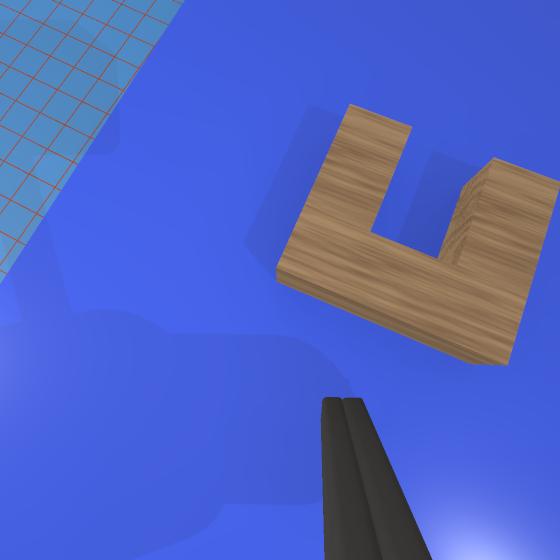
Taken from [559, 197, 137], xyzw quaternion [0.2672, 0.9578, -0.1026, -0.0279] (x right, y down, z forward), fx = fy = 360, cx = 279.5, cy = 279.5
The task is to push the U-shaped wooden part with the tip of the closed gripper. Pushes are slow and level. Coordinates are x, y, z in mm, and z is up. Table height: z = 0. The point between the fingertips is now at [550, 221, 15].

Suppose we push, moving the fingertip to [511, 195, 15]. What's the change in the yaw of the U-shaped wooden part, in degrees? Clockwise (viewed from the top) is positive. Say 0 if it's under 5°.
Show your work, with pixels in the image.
The push goes from [340, 407] to [395, 279].
In the image, it goes mostly up.
The center of mass is at [407, 244]. Projected to the push's height, it's at [410, 240].
The push's line passes through the center of mass.
Pushing up, through the center of mass, slides it with almost no turn.
Answer: 0
